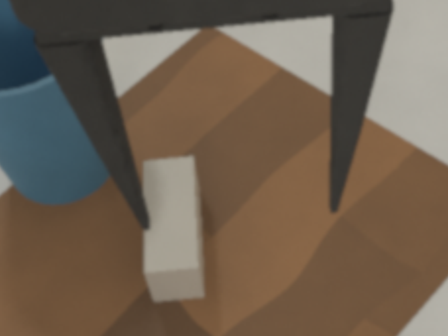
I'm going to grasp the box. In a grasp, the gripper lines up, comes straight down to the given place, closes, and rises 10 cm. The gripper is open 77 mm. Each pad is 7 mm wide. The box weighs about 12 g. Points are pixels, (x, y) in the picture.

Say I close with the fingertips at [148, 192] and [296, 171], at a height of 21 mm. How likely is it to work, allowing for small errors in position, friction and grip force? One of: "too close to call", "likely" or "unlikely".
too close to call
